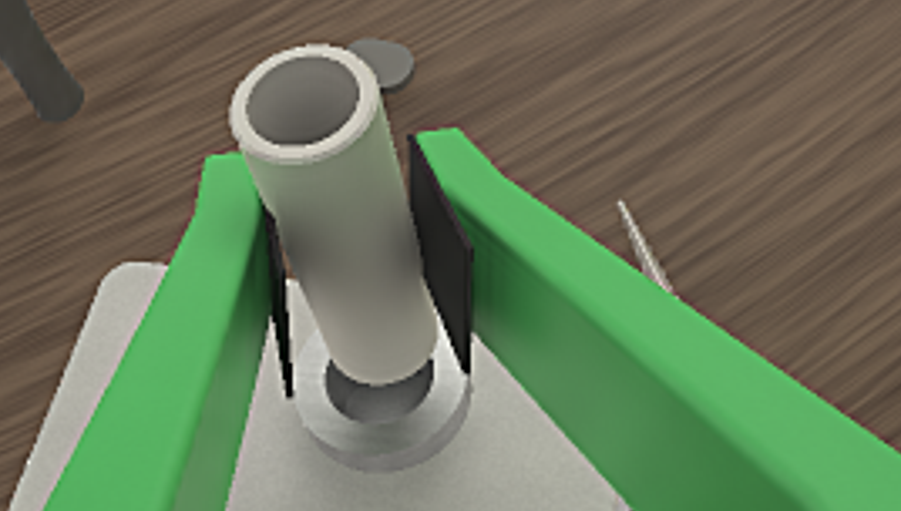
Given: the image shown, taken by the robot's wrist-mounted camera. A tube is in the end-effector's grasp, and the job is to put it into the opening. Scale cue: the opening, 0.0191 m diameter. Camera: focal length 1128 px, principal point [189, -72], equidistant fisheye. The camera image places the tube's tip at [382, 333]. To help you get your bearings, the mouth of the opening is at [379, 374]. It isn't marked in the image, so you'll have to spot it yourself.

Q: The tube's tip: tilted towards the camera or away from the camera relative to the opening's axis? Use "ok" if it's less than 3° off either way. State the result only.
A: ok
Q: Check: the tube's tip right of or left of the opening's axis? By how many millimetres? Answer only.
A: Right, 2.8 mm
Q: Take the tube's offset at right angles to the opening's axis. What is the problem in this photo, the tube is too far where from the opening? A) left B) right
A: B
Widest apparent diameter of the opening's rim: 111 px
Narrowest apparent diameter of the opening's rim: 95 px
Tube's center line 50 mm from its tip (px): [321, 156]
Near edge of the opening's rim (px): [394, 420]
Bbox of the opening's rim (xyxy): [324, 326, 434, 424]
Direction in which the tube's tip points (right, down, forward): [0.29, 0.73, 0.62]
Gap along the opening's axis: 13.9 mm
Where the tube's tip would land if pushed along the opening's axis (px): [394, 370]
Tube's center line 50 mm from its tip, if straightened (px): [321, 152]
